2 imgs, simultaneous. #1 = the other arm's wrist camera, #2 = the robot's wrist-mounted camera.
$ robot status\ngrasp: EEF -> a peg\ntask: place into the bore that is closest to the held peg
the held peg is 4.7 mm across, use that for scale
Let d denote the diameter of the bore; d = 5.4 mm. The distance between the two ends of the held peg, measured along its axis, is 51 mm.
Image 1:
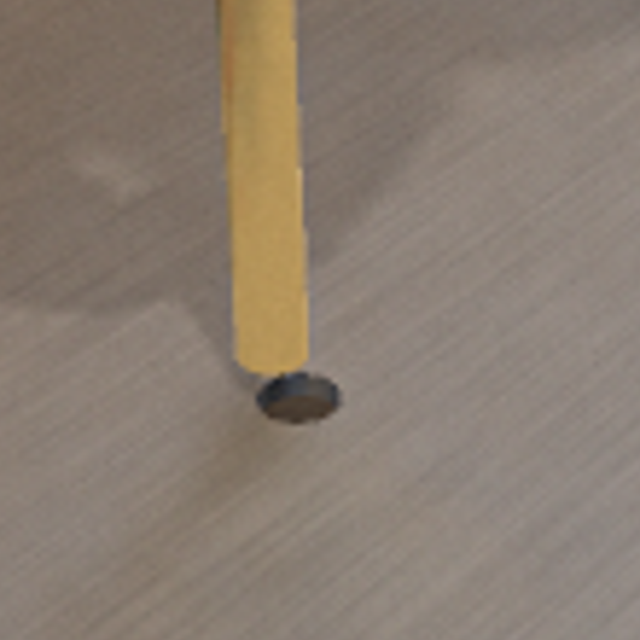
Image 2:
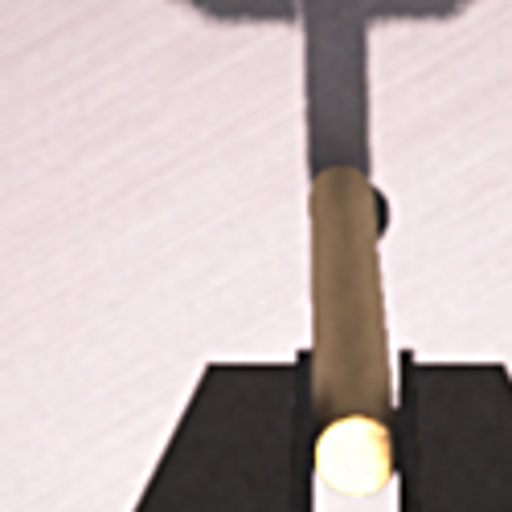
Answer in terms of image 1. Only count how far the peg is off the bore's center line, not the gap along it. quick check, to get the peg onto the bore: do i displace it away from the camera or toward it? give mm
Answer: toward the camera, 1.6 mm
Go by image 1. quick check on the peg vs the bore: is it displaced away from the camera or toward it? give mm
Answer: away from the camera, 1.6 mm
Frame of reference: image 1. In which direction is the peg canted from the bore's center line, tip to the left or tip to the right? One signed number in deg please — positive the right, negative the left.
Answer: 0
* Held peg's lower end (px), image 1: (272, 356)
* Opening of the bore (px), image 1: (298, 398)
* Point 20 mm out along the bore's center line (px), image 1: (285, 128)
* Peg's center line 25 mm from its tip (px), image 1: (254, 11)
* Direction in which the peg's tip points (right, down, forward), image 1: [0.03, 0.88, 0.48]
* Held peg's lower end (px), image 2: (340, 197)
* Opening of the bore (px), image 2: (354, 215)
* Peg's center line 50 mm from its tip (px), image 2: (357, 452)
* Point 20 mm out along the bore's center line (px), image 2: (360, 301)
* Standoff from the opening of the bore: 2.2 mm
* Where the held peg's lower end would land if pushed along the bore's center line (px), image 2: (340, 188)
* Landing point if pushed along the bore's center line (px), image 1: (274, 384)
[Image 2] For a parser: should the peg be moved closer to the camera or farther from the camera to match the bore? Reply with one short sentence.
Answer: It should be moved farther from the camera.
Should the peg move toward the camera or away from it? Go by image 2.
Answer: away
